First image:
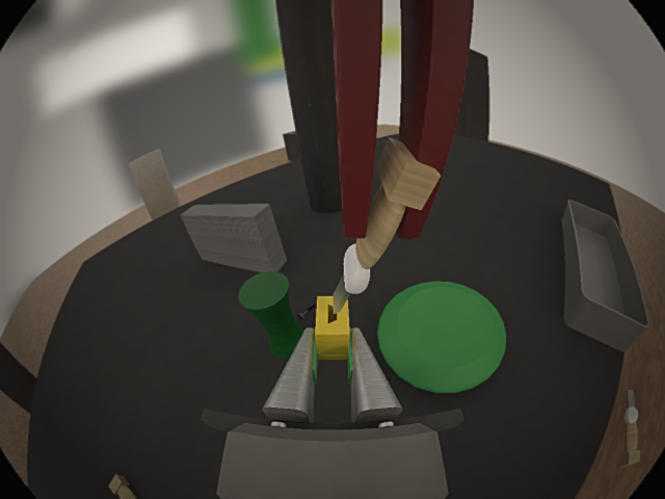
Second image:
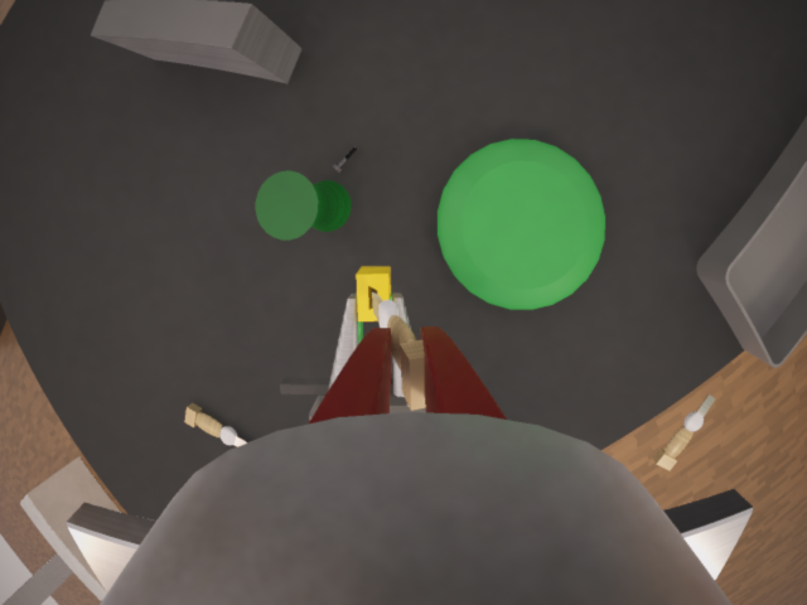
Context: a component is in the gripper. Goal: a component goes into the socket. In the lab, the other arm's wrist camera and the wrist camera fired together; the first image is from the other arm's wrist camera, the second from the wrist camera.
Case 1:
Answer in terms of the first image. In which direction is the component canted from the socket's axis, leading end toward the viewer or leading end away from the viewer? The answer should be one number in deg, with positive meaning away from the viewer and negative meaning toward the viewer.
8
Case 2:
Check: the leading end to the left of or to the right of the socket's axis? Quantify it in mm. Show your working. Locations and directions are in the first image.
Leading end at [336, 305], socket at [332, 313]
Gap along the axis ≈ 6.2 mm
Pushed straight in, it lands at [336, 314]
Its miss has a component of 3.7 px to the right
Scale that way ≈ 2.26 px/mm
Offset = 3.7 / 2.26 = 1.6 mm
Answer: right, 1.6 mm
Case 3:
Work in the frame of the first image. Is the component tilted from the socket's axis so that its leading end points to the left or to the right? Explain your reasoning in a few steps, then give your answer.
Leading end at [336, 305]
50 mm back along its center line: [385, 210]
If it were straight, that would be at [337, 193]
The difference has a component of 46.0 px to the right
At about 3.43 px/mm, that's 46.0 / 3.43 = 13.4 mm
Its rear end leans asin(13.4 / 50) = 16° that way, so its leading end points to the left
Answer: left
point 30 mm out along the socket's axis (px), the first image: [332, 261]
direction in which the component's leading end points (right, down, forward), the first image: [-0.27, 0.69, 0.67]
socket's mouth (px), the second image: [373, 297]
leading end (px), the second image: [375, 301]
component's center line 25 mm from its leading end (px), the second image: [389, 324]
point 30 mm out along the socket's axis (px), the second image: [367, 315]
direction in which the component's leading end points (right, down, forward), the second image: [-0.27, -0.34, 0.90]
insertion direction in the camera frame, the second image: [0.00, -0.23, 0.97]
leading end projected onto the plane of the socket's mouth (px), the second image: [376, 298]
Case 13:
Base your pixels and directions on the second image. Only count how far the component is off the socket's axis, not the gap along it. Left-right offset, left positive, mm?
-1.6 mm
